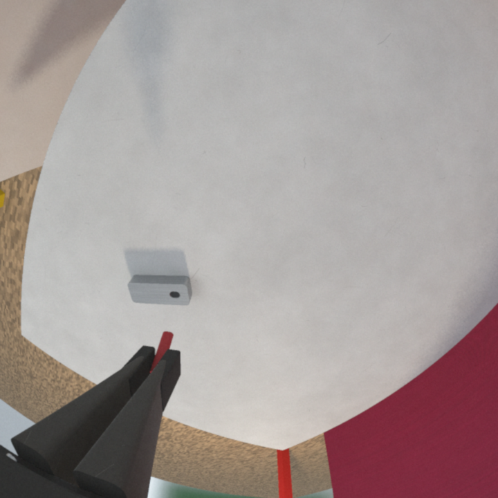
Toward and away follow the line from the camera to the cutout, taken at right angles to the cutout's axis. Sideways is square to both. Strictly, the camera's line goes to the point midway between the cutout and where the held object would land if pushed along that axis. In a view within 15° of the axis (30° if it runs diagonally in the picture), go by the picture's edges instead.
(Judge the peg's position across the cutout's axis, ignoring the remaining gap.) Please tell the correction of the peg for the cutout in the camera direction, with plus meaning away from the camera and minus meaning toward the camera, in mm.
+4.4 mm

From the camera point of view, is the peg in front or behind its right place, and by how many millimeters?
In front, 4.4 mm

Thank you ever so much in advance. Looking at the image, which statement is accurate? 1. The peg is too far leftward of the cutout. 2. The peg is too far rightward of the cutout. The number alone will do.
2
